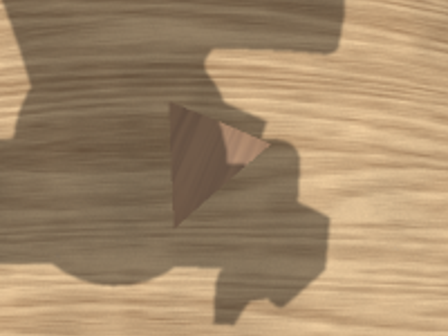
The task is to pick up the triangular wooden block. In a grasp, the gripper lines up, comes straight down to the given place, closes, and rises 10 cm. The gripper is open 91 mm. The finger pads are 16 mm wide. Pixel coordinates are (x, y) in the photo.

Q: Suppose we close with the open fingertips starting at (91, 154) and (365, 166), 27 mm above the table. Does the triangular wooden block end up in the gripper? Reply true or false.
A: true
